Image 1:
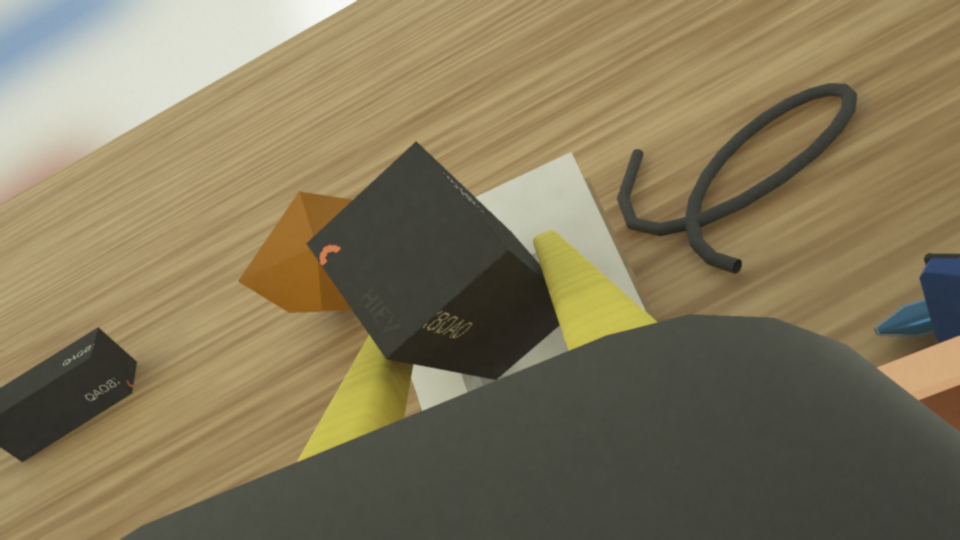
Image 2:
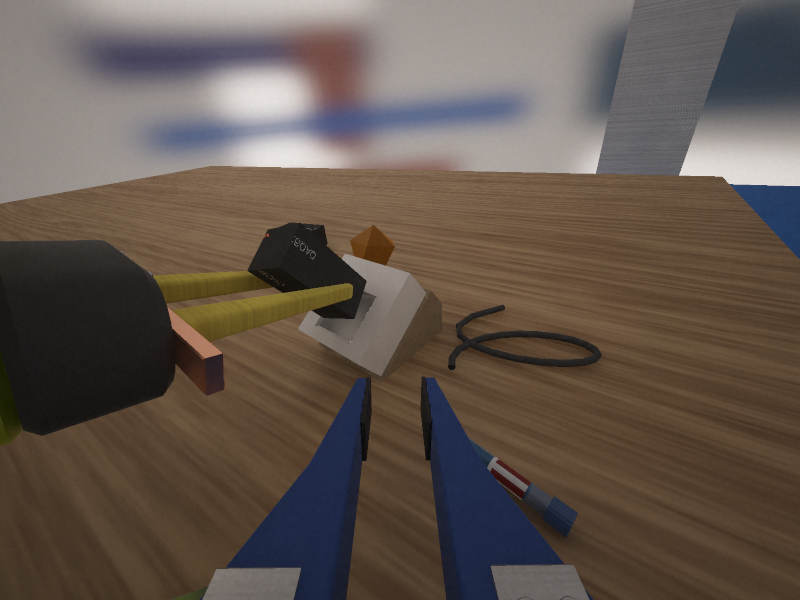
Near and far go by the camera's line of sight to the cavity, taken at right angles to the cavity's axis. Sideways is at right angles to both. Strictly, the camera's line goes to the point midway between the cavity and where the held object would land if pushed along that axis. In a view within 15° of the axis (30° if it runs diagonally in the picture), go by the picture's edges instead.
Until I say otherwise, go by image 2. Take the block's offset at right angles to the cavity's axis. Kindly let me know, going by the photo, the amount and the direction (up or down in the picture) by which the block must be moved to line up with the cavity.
Down, 6.8 mm

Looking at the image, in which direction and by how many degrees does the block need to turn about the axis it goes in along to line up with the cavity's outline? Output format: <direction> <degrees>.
clockwise 17

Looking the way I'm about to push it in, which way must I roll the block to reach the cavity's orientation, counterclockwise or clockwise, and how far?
Clockwise, 17°.

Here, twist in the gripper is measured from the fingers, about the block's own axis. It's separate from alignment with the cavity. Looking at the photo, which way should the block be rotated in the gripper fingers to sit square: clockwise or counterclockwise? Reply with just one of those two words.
clockwise

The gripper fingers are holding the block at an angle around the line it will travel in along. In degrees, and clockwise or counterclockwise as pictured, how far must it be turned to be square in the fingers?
17 degrees, clockwise

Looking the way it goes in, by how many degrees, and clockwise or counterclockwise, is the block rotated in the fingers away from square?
It's rotated 17° counterclockwise away from square.

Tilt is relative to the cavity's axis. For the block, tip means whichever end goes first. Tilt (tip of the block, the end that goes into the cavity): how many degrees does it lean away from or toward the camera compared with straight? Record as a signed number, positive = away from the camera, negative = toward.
-4°

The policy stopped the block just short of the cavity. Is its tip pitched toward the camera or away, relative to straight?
Its tip is pitched toward the camera.
